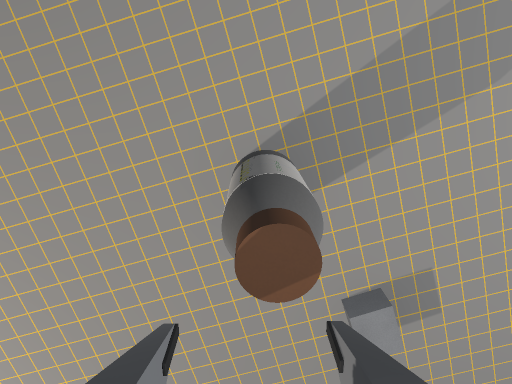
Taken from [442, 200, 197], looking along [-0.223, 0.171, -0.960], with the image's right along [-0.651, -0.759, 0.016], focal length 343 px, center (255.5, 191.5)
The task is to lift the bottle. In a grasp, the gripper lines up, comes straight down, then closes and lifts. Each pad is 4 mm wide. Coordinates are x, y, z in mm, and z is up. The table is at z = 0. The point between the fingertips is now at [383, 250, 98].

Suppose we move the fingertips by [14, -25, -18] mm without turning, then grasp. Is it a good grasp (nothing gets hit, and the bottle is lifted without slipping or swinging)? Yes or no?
Yes

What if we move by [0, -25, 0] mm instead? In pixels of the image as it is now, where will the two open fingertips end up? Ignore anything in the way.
[234, 285] and [387, 283]
